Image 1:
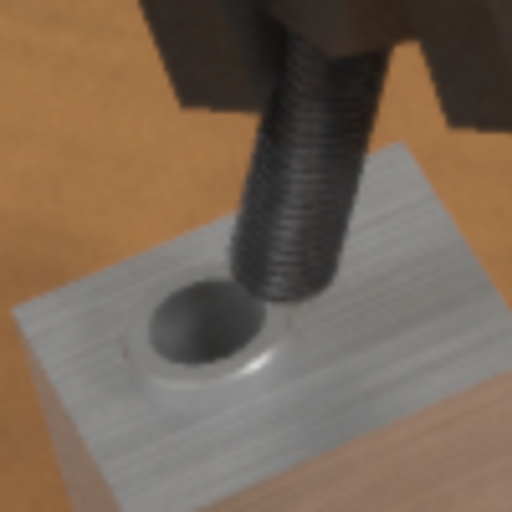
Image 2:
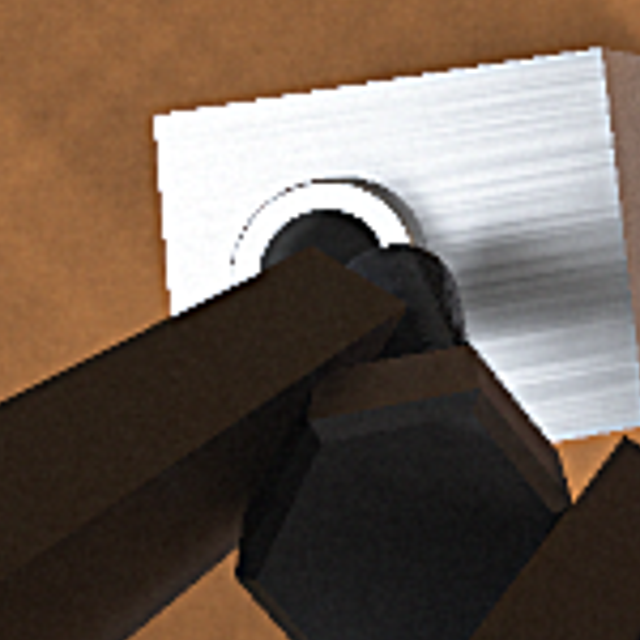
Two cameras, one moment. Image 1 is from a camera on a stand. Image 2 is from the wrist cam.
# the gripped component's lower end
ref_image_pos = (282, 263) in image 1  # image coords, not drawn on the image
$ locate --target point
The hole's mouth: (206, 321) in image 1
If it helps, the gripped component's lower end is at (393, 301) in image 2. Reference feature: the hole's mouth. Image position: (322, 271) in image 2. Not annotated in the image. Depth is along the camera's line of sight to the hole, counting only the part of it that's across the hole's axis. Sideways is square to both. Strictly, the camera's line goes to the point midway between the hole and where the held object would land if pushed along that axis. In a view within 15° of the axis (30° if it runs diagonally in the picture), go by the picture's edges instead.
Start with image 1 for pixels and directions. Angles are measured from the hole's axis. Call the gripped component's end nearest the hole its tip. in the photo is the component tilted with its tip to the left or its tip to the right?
left
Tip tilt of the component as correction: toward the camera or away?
As correction, the tip should be tilted 11° toward the camera.
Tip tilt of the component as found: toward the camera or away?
As found, the tip is tilted 11° away from the camera.
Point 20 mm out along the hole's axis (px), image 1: (162, 163)
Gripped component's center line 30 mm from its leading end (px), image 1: (335, 46)
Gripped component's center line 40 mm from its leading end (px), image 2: (406, 491)
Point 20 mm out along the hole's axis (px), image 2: (232, 296)
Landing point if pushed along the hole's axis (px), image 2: (413, 294)
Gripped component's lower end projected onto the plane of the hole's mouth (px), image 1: (294, 309)
